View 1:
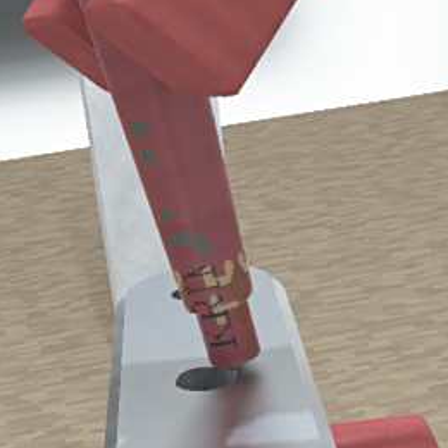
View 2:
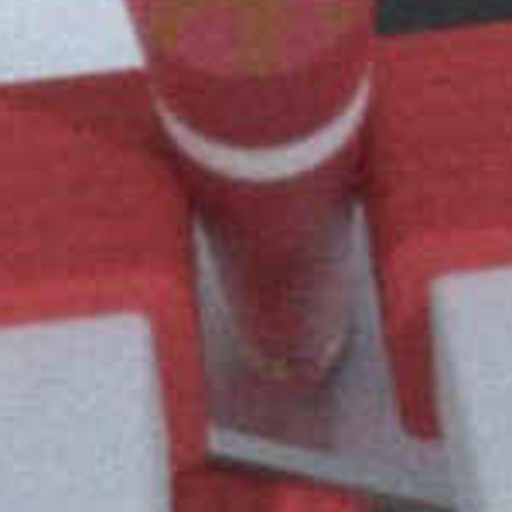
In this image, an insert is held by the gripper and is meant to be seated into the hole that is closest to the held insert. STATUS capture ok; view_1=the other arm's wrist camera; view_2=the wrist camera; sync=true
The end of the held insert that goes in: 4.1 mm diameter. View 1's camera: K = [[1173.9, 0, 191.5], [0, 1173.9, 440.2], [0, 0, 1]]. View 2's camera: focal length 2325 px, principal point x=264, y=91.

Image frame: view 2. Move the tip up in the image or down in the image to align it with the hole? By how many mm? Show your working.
Tip at x=294, y=354, hole at x=276, y=303
Gap along the axis ≈ 0.7 mm
Pushed straight in, it lands at x=296, y=356
Its miss has a component of 53.4 px down in the image
Scale that way ≈ 18.92 px/mm
Offset = 53.4 / 18.92 = 2.8 mm
Answer: Up, 2.8 mm
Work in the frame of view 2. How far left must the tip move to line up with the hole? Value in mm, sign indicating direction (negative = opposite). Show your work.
Tip at x=294, y=354, hole at x=276, y=303
Gap along the axis ≈ 0.7 mm
Pushed straight in, it lands at x=296, y=356
Its miss has a component of 19.7 px right
Scale that way ≈ 18.91 px/mm
Offset = 19.7 / 18.91 = 1.0 mm
Answer: 1.0
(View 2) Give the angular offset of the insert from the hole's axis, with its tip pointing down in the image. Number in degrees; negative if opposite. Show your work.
Tip at x=294, y=354
30 mm back along its center line: x=269, y=140
If it were straight, that would be at x=208, y=247
The difference has a component of 107.8 px up in the image
At about 24.53 px/mm, that's 107.8 / 24.53 = 4.4 mm
Its back end leans asin(4.4 / 30) = 8° that way, so its tip points down in the image
Answer: 8
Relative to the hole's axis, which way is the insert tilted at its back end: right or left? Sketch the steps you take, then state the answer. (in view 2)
Tip at x=294, y=354
30 mm back along its center line: x=269, y=140
If it were straight, that would be at x=208, y=247
The difference has a component of 59.0 px right
At about 24.83 px/mm, that's 59.0 / 24.83 = 2.4 mm
Its back end leans asin(2.4 / 30) = 5° that way, so its tip points left
Answer: Right
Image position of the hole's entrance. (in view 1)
x=205, y=378
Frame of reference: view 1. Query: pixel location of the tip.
x=235, y=357
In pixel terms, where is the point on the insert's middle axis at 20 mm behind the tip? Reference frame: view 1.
x=162, y=100
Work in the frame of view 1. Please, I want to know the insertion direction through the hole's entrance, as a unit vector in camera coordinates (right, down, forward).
[0.11, 0.89, 0.43]
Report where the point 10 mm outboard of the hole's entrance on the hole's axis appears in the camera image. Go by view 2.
x=251, y=270
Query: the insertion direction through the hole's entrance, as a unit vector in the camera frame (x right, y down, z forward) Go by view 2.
[0.13, 0.25, 0.96]
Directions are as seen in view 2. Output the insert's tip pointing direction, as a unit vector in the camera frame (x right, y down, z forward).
[0.05, 0.39, 0.92]
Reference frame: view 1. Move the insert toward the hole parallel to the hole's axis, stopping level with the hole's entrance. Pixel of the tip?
x=236, y=366
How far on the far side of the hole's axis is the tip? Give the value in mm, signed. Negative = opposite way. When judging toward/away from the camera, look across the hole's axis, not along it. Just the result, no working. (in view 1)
1.7
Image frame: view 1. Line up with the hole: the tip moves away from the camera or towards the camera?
Towards
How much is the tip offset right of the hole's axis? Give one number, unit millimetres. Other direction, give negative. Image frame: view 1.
2.5
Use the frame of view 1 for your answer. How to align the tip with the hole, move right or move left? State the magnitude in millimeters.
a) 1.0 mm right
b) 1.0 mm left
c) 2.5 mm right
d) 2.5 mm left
d
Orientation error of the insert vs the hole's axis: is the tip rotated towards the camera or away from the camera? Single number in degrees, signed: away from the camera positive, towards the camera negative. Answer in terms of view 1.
-2
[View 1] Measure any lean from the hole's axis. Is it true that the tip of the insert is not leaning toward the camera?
No
